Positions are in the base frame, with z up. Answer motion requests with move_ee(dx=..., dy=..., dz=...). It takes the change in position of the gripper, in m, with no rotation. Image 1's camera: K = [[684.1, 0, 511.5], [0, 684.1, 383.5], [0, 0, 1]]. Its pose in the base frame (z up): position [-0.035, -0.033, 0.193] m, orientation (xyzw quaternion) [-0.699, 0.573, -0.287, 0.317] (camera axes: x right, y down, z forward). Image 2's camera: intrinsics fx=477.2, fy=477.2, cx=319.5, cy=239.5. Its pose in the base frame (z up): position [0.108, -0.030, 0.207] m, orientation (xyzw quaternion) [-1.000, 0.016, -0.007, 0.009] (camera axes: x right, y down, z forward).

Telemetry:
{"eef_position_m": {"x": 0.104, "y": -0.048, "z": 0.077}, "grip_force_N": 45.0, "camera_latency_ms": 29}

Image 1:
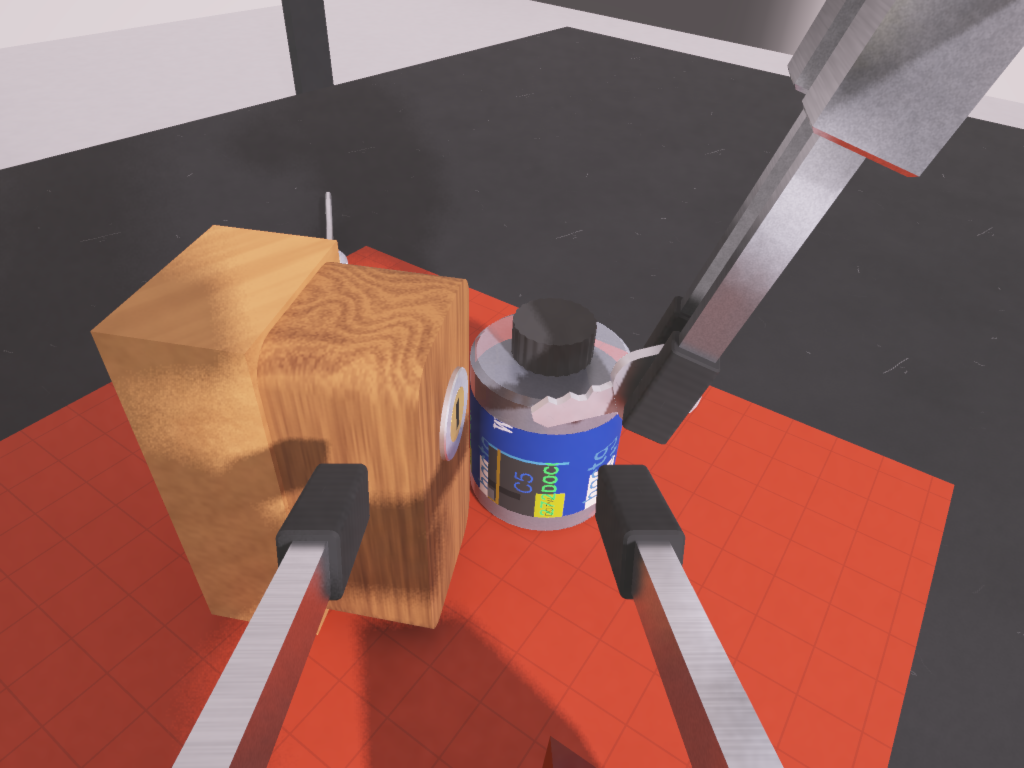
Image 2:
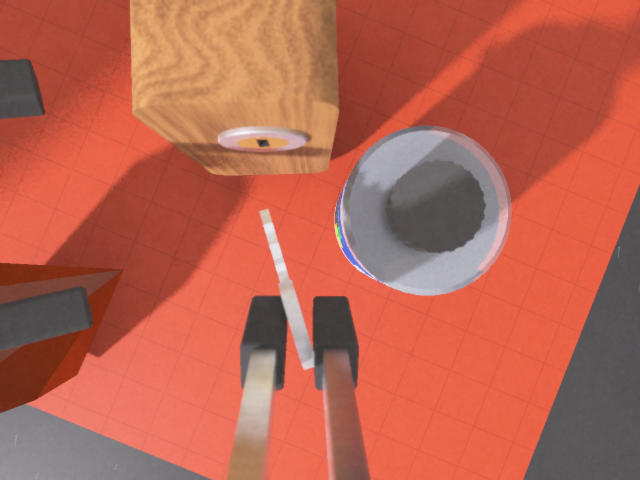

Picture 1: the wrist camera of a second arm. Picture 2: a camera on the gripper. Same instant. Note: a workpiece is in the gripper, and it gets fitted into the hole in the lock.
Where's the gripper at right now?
{"x": 0.104, "y": -0.048, "z": 0.077}
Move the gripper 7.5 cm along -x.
move_ee(dx=-0.075, dy=0.000, dz=0.000)
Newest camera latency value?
29 ms
